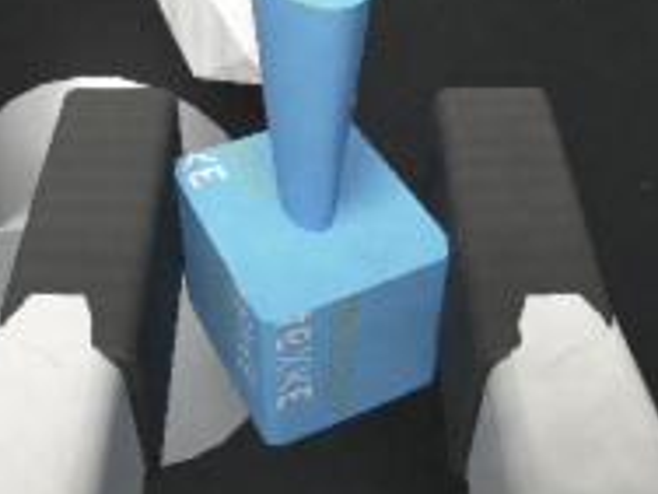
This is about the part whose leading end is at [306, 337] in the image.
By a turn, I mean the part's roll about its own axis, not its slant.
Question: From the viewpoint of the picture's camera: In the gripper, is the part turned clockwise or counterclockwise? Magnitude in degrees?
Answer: Counterclockwise, 26°
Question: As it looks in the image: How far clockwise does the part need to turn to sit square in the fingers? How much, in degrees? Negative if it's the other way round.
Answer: +26
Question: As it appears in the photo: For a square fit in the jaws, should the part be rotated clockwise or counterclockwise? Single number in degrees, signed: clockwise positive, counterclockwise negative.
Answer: +26
